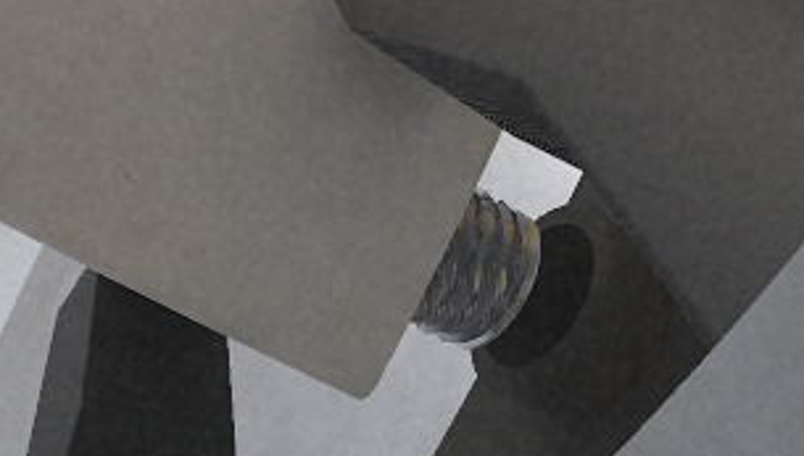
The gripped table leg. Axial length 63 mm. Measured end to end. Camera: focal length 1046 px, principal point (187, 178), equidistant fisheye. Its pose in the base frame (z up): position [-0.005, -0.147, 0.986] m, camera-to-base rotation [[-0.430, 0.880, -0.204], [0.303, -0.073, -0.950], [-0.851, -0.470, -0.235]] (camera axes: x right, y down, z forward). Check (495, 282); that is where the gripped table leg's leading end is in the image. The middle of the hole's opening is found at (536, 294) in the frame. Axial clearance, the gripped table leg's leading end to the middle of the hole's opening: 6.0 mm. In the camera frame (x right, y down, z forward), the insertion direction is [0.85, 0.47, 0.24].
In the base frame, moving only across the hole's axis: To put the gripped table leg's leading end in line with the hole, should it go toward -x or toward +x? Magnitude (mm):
1 mm -x

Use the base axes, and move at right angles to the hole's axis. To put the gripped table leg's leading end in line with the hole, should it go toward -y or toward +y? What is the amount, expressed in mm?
1 mm -y

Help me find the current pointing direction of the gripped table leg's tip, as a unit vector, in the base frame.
[-0.03, 0.03, -1.00]

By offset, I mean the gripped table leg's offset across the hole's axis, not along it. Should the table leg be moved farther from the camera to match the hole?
Yes

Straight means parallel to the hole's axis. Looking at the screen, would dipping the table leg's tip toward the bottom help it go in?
Yes

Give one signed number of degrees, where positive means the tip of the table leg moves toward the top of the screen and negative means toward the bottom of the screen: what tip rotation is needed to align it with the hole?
-2

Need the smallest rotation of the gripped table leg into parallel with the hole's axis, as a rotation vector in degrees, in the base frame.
[-2, -2, 0]

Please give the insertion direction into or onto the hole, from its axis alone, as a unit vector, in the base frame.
[0.00, 0.00, -1.00]
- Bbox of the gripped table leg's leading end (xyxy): [452, 220, 540, 346]
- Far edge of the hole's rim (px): (501, 274)
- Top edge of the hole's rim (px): (576, 225)
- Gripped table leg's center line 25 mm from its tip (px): (294, 176)
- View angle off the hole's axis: 57°
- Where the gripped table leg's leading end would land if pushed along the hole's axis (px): (535, 307)
